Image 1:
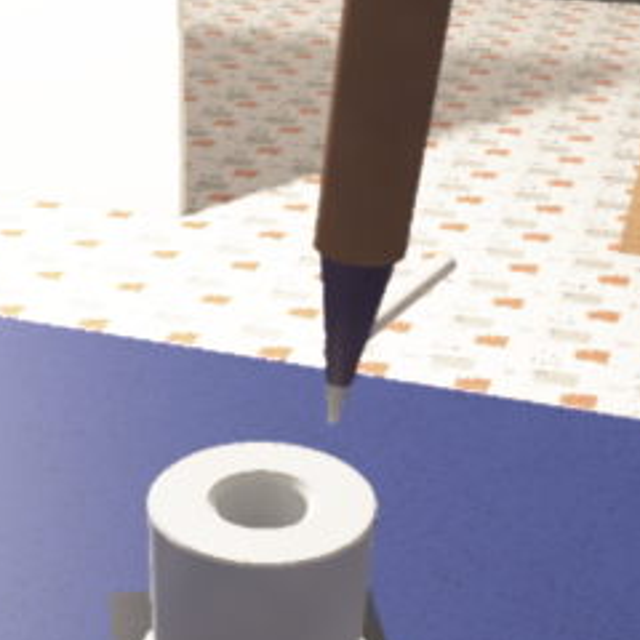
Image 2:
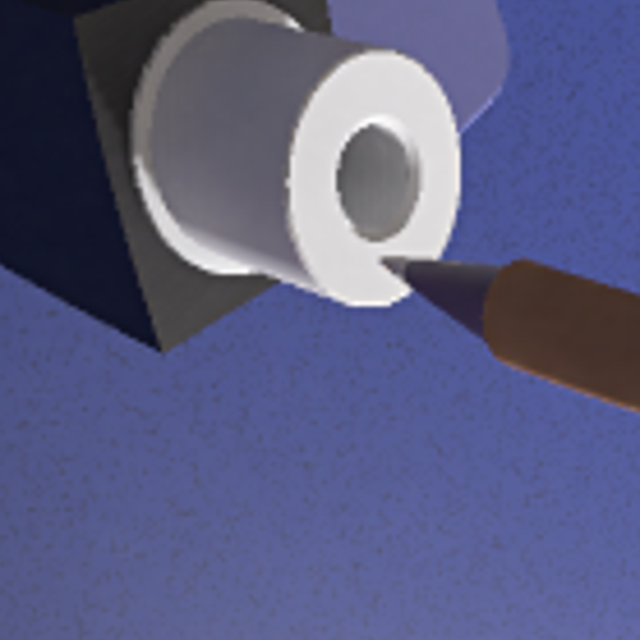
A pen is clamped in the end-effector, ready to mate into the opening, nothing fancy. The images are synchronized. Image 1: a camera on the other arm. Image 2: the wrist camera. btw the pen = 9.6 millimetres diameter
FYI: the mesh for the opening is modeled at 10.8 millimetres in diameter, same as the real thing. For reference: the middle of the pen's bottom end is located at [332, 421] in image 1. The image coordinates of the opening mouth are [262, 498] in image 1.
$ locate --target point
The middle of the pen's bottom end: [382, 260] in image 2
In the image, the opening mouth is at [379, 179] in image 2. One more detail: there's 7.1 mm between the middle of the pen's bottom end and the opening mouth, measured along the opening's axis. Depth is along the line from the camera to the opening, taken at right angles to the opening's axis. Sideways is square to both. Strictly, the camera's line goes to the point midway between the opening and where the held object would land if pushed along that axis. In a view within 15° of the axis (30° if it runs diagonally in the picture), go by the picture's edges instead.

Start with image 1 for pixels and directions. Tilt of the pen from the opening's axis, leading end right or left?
left

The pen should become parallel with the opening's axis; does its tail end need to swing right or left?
left

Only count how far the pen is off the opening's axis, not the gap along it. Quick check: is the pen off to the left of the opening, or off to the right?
It's off to the right.

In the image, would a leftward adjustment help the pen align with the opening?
Yes

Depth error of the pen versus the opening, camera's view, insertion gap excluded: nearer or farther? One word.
farther

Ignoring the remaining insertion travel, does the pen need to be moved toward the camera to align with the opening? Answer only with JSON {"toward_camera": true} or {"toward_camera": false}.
{"toward_camera": true}

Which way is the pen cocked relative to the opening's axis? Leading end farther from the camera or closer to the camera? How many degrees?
2 degrees closer

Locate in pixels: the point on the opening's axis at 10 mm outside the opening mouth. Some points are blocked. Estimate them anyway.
[266, 417]

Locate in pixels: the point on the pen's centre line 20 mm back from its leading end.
[361, 233]

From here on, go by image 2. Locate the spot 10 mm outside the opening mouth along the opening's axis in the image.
[448, 197]

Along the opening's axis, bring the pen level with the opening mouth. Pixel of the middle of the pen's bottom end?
[334, 244]

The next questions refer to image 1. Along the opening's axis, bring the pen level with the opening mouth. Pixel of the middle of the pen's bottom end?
[327, 478]

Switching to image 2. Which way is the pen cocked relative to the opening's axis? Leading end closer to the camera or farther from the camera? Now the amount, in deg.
2 degrees farther

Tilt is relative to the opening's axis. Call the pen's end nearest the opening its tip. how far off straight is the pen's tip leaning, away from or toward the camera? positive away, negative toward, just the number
+2°
